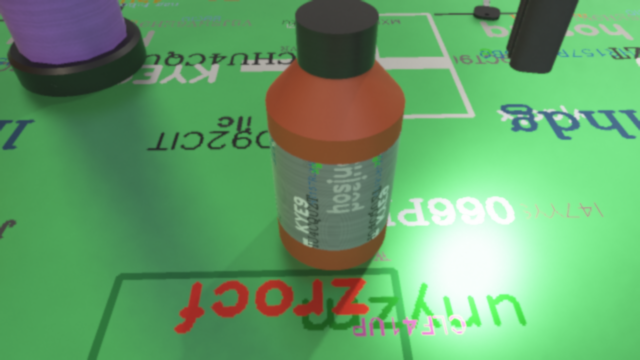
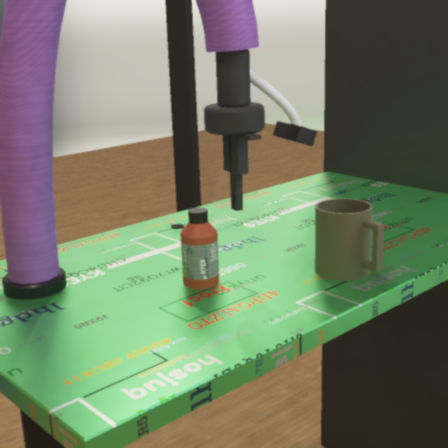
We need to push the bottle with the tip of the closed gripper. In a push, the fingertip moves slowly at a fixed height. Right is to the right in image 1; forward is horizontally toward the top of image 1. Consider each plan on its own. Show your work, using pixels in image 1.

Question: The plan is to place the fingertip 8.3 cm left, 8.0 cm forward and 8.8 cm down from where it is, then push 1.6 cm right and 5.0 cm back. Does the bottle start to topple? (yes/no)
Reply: Center of mass: [333, 156]
Path: [295, 124] to [321, 184]
The push is 1.2 cm up, and the edge of the base is 2.7 cm past the center of mass.
Tipping takes table friction over about 2.2, and most tables have less.
Answer: no

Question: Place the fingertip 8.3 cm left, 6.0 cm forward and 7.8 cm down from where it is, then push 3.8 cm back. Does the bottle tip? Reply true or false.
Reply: Center of mass: [333, 156]
Path: [293, 132] to [289, 181]
The push is 2.1 cm up, and the edge of the base is 2.7 cm past the center of mass.
Tipping takes table friction over about 1.3, and most tables have less.
Answer: false

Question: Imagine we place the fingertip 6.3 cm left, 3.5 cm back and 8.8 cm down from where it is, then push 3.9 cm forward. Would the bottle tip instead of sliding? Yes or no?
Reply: Center of mass: [333, 156]
Path: [333, 298] to [332, 225]
The push is 1.1 cm up, and the edge of the base is 2.7 cm past the center of mass.
Tipping takes table friction over about 2.5, and most tables have less.
Answer: No

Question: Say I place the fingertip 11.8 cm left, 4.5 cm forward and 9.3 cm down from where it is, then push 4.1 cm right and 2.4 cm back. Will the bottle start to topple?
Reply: Center of mass: [333, 156]
Path: [228, 172] to [304, 206]
The push is 0.6 cm up, and the edge of the base is 2.7 cm past the center of mass.
Tipping takes table friction over about 4.5, and most tables have less.
Answer: No.
